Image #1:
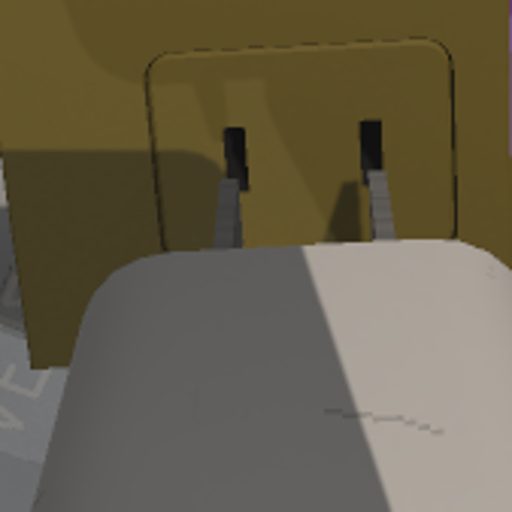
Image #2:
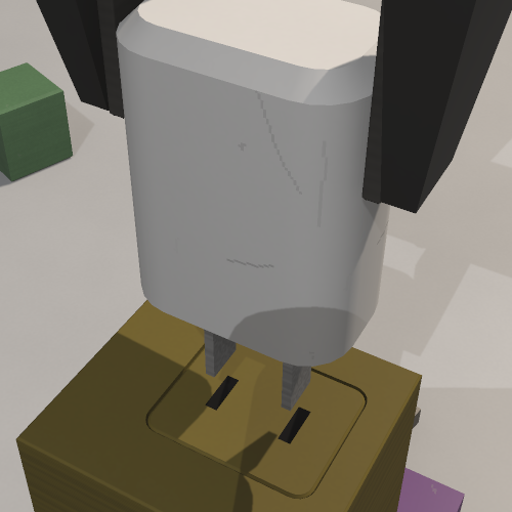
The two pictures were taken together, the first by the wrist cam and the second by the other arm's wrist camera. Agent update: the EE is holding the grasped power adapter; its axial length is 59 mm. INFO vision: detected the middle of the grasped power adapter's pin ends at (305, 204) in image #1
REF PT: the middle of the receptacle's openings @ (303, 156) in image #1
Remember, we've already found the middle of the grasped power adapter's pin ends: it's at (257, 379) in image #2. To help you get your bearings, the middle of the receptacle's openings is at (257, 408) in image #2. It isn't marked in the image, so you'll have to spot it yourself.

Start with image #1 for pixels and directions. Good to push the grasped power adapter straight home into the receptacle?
Yes. It's lined up and straight, so slide it straight in.
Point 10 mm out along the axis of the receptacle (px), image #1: (305, 225)
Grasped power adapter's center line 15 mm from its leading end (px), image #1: (307, 333)
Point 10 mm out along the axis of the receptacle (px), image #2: (258, 364)
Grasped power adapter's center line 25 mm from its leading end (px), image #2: (259, 252)
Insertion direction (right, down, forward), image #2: [-0.02, 0.78, 0.63]
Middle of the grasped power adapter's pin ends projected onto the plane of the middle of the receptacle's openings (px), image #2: (257, 409)
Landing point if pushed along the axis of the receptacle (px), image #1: (304, 157)
